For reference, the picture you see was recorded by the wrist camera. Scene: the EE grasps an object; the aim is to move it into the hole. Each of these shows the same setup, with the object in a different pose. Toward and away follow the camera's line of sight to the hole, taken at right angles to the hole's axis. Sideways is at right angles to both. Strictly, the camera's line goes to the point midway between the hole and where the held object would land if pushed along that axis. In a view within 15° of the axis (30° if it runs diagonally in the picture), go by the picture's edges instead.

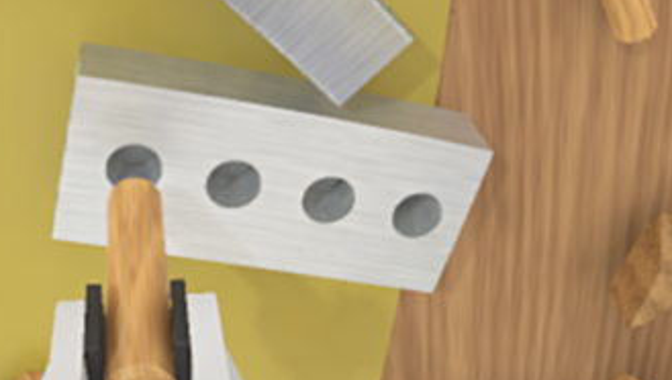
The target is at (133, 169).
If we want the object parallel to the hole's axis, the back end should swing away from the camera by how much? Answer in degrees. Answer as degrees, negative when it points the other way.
0

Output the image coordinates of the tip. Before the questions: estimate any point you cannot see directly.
(134, 198)

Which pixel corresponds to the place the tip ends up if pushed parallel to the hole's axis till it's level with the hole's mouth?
(133, 169)

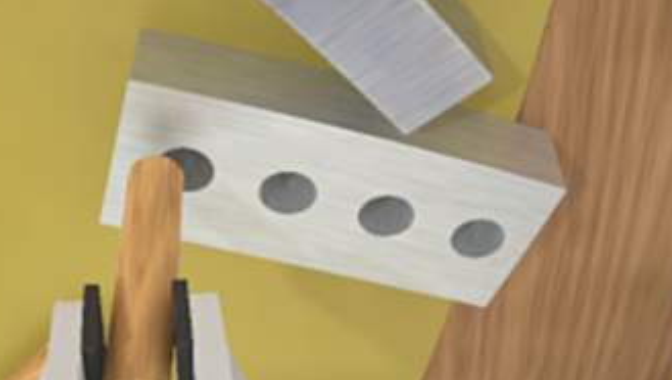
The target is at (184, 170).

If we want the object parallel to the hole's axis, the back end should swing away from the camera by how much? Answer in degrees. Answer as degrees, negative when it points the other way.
3

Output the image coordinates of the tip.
(155, 173)

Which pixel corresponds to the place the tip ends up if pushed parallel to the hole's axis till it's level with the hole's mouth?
(158, 155)

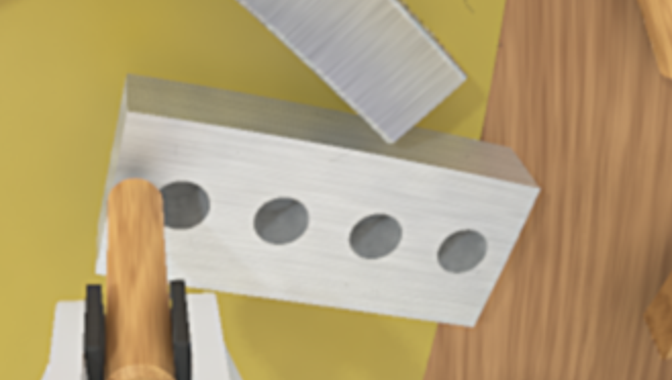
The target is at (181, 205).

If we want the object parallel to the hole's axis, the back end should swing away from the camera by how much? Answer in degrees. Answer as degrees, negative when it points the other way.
0

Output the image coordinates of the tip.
(134, 198)

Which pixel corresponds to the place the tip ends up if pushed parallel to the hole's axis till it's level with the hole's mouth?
(134, 187)

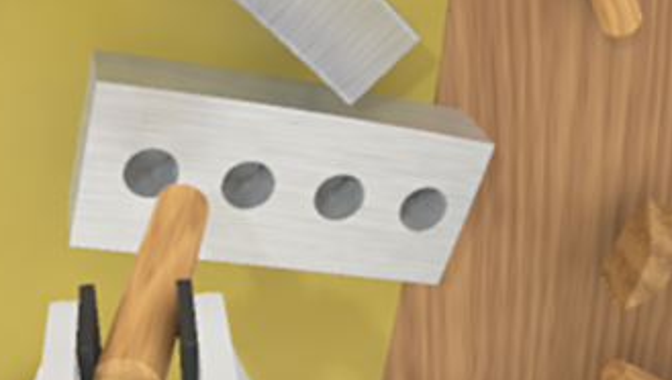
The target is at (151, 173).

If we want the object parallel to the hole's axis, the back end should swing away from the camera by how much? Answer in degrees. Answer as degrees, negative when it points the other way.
4

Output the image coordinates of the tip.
(183, 204)

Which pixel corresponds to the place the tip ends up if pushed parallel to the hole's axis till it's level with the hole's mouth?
(174, 169)

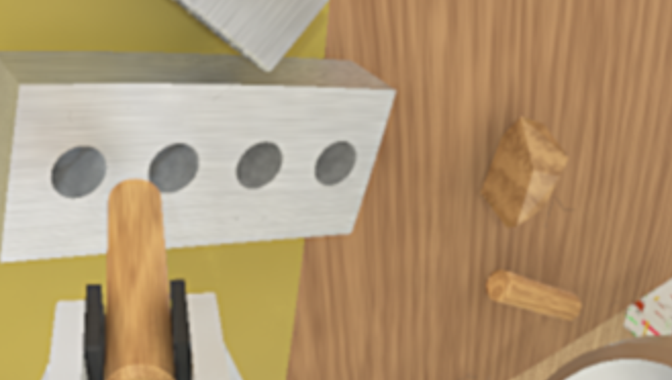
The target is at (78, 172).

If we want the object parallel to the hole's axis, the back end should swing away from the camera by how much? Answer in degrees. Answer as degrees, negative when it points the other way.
12

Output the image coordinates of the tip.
(134, 198)

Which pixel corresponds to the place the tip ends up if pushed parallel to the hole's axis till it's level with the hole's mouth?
(117, 177)

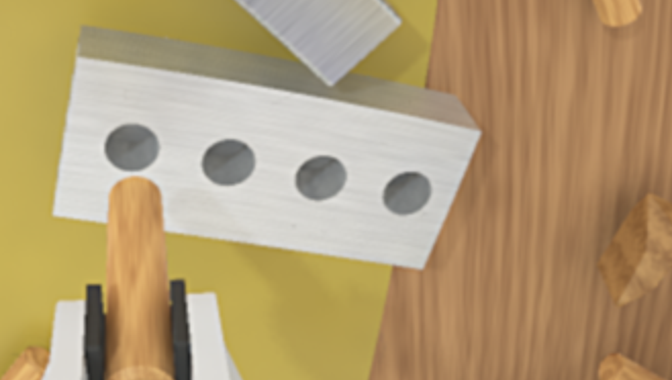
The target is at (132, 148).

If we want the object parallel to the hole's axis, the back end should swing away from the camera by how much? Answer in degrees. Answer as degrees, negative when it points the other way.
0

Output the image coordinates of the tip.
(135, 195)

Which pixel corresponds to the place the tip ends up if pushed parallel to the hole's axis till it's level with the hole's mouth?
(133, 148)
